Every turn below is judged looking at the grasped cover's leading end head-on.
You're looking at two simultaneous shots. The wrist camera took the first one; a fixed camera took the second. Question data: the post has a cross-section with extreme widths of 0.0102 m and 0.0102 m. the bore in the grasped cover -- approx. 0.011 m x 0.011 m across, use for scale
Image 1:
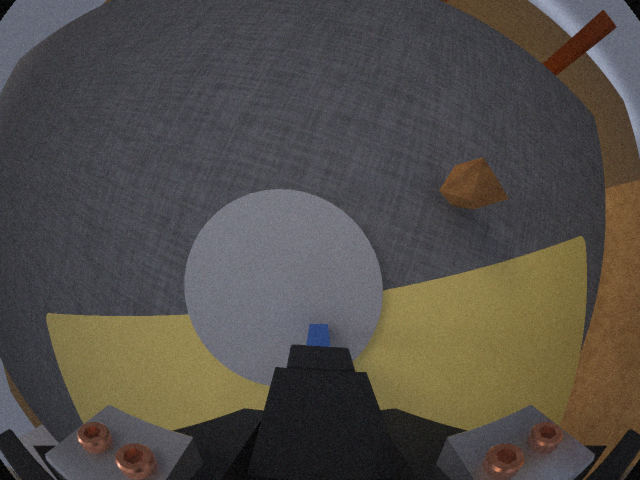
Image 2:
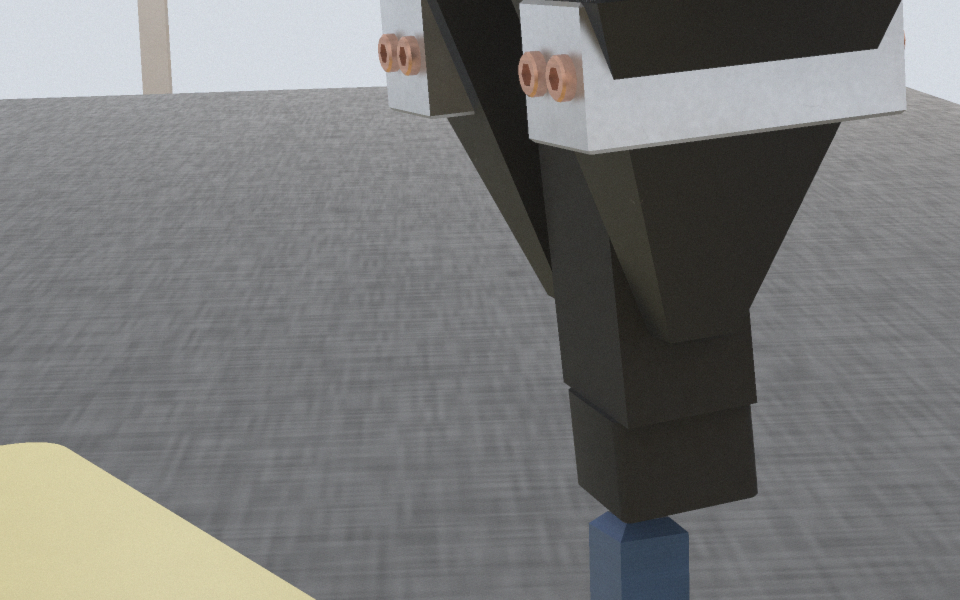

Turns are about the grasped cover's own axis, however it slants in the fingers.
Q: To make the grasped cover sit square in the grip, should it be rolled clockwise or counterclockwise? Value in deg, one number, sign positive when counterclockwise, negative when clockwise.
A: -5.1
